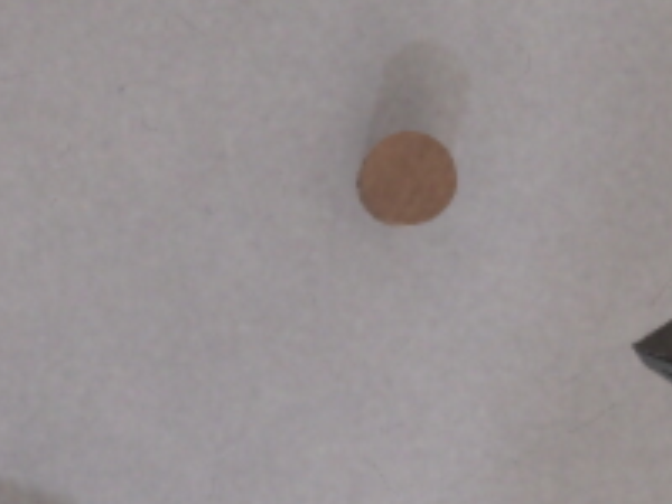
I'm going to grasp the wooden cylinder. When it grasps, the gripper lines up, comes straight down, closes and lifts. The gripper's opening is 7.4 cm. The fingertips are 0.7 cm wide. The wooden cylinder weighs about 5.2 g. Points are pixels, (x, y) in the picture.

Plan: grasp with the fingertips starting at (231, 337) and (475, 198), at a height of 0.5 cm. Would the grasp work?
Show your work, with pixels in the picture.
Way in: clear.
The fingers overlap it by 1.5 cm from their tips.
They only catch its edge, so the first finger pushes it aside.
Answer: No
